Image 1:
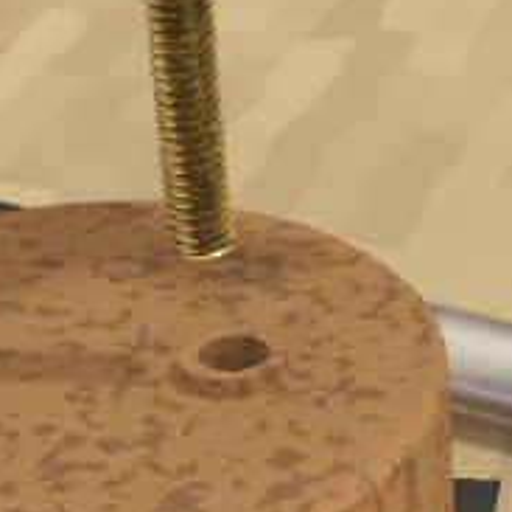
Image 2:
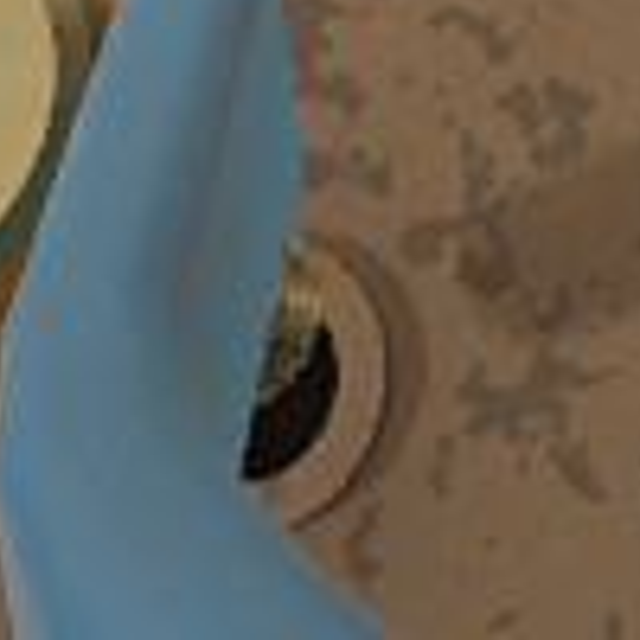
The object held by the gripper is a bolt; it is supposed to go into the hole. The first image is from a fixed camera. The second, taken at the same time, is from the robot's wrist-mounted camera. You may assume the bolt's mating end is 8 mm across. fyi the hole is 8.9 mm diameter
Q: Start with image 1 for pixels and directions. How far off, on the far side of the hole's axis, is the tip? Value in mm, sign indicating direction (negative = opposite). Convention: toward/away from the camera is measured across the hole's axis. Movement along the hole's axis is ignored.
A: 0.0

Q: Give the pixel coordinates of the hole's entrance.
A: [233, 353]

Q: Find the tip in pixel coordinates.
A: [201, 247]

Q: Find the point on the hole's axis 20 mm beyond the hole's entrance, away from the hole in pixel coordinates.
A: [220, 206]

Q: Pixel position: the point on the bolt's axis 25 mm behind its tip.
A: [183, 53]

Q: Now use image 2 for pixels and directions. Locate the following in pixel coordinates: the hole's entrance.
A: [249, 383]

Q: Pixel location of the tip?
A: [235, 315]

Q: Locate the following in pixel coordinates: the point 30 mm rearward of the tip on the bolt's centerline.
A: [59, 216]

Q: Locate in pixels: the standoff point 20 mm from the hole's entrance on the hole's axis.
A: [156, 342]

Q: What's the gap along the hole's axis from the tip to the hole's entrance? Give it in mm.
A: 14.8 mm

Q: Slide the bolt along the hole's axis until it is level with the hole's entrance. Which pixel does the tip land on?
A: [295, 348]

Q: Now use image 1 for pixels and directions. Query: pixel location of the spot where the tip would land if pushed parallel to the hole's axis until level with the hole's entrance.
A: [211, 355]

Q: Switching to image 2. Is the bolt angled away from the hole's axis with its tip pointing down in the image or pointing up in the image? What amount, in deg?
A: 0 degrees
